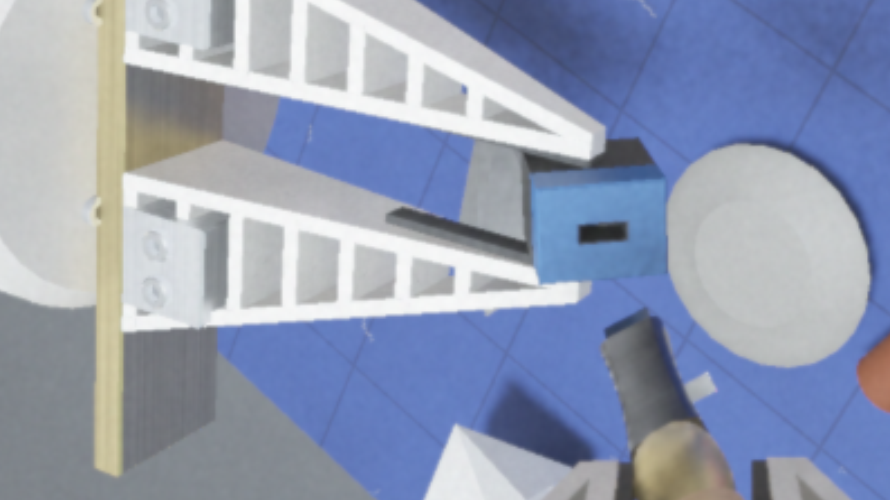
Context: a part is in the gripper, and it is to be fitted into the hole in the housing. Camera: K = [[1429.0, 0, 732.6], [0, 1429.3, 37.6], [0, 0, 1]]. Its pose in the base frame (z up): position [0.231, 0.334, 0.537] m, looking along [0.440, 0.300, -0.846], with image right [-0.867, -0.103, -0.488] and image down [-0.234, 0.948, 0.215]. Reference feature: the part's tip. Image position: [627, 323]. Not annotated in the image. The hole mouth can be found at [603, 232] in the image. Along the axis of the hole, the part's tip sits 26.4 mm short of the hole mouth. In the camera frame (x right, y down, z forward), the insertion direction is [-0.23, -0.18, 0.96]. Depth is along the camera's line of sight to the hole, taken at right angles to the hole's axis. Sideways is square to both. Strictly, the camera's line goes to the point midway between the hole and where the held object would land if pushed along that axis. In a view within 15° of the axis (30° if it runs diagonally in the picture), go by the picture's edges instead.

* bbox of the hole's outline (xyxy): [579, 222, 627, 243]
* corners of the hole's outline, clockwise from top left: [579, 225], [627, 222], [627, 239], [579, 243]
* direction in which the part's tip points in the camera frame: [-0.20, -0.16, 0.97]
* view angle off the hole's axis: 20°
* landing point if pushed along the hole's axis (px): [597, 253]
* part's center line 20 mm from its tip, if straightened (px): [657, 391]
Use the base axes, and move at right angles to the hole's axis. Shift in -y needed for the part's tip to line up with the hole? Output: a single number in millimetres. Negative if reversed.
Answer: 2.9
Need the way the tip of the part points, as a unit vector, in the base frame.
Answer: [0.63, 0.16, -0.76]
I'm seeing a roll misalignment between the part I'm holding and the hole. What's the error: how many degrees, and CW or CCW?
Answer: 25° CCW
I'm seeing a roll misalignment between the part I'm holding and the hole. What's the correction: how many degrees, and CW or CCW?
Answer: 25° CW
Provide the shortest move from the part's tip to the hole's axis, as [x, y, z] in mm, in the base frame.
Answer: [-0.3, -2.9, -0.8]
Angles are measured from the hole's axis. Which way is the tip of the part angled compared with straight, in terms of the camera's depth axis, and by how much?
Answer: Away from the camera, 2°
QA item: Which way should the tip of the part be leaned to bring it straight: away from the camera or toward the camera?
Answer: The tip should be leaned 2° toward the camera.
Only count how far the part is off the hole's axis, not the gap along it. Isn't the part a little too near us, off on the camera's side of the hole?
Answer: No
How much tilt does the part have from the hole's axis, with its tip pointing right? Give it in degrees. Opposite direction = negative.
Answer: 2
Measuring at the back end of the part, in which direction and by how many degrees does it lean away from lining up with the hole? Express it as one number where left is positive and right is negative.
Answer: +2°
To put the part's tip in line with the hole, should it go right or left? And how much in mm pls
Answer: 2.0 mm right
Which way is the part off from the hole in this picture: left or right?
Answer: left
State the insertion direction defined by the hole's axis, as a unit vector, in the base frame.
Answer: [0.67, 0.14, -0.73]
